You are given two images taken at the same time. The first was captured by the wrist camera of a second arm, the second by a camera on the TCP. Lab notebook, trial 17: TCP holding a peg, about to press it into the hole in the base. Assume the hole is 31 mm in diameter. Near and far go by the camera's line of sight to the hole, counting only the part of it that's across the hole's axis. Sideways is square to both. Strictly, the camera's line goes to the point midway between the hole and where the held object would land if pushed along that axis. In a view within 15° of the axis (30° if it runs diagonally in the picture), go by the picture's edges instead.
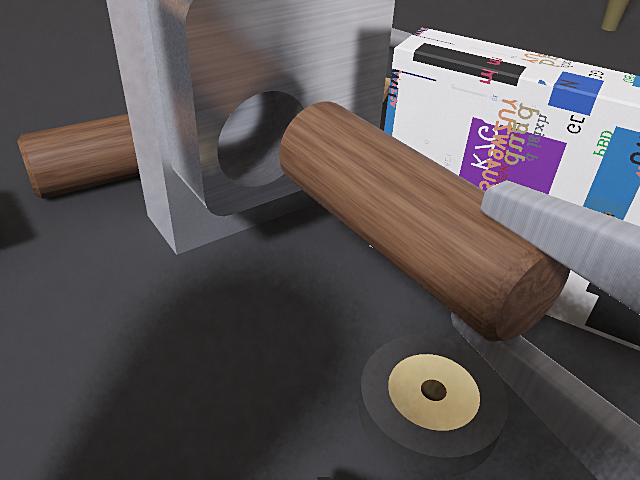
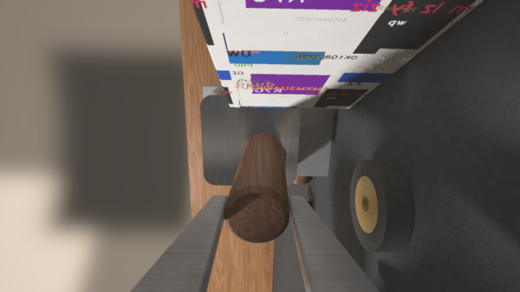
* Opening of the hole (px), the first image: (264, 141)
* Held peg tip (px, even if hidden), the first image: (313, 141)
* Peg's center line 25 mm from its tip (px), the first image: (366, 178)
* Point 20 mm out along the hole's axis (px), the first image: (301, 172)
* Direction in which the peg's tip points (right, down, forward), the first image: [-0.56, -0.51, 0.65]
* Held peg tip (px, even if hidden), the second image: (264, 150)
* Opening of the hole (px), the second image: (266, 159)
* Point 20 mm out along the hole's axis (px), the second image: (266, 170)
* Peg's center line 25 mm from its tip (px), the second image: (262, 164)
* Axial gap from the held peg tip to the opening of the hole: 10.4 mm
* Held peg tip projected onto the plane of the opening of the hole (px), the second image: (263, 145)
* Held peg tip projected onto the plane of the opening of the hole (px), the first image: (294, 126)
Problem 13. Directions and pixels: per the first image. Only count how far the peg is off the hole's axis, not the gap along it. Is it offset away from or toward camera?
Away
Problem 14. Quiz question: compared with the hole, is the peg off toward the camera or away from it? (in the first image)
Away from it
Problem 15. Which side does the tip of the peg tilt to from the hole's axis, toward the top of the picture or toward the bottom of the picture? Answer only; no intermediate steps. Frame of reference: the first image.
Down
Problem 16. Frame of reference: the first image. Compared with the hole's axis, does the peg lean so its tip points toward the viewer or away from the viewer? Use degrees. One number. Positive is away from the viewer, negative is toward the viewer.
2
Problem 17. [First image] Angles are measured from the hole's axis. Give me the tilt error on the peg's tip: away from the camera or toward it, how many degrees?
Away from the camera, 2°
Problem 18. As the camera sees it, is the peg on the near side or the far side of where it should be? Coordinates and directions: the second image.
the near side
